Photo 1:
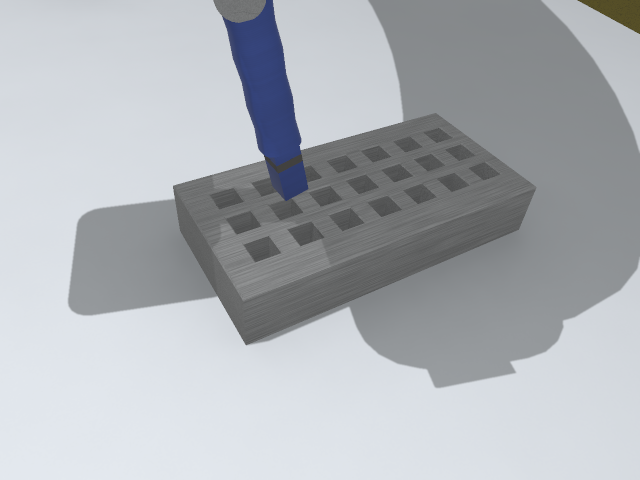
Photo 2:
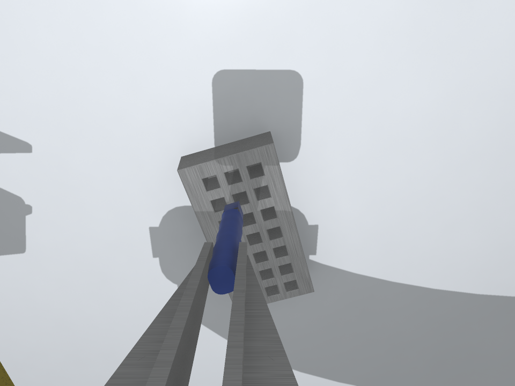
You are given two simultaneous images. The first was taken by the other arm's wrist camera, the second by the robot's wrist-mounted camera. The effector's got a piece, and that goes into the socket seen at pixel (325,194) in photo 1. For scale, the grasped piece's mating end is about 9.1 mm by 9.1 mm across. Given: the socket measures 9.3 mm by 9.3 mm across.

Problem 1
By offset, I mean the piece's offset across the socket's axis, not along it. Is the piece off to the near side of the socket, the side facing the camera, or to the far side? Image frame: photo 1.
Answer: near
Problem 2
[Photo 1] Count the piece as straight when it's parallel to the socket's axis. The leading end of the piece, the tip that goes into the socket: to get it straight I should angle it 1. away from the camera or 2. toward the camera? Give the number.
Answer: 2
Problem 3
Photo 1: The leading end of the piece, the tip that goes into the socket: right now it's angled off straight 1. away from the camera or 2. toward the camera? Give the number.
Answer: 1
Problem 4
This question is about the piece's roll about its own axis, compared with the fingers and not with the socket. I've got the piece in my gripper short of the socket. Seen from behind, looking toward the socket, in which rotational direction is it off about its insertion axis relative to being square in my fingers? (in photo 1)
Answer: Counter-clockwise
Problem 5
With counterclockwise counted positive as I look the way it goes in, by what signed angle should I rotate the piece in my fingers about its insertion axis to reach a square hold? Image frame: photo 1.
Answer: -18°
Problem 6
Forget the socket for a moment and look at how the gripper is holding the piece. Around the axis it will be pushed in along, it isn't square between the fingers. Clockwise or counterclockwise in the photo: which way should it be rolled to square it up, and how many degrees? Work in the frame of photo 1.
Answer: clockwise, 18 degrees
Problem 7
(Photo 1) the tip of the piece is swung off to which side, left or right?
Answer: right
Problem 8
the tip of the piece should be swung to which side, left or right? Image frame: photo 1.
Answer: left
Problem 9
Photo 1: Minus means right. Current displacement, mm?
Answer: 13 mm
